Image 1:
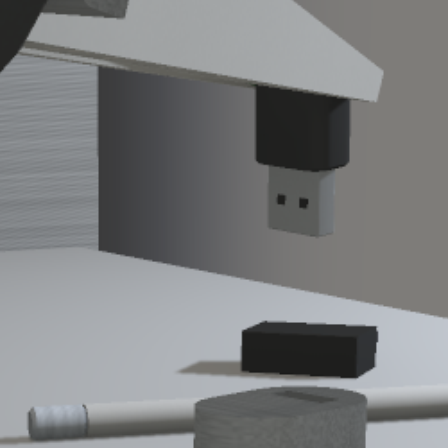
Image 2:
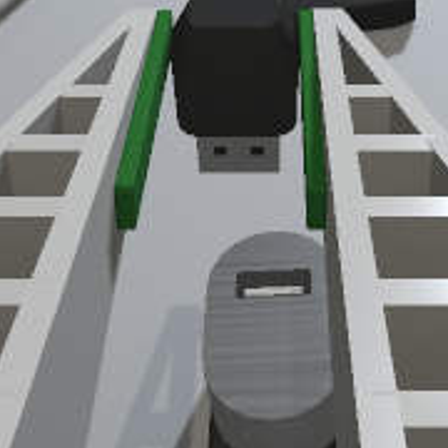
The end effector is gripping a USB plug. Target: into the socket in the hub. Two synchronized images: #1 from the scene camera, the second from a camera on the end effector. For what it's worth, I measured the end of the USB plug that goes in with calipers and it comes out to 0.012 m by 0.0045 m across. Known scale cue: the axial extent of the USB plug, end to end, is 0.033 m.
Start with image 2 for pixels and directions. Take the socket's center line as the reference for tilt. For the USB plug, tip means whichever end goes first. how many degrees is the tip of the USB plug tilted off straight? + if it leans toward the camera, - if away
-7.0°

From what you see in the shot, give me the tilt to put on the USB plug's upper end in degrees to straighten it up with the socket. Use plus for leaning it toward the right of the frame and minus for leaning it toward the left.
-4.0°

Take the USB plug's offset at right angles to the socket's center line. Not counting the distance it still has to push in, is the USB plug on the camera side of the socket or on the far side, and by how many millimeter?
On the far side, 1 mm.

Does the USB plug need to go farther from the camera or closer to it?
Closer to the camera, by 1 mm.

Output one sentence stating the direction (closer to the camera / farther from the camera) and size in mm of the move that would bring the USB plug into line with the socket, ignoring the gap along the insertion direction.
Move it 1 mm closer to the camera.

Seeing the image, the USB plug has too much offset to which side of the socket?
The left
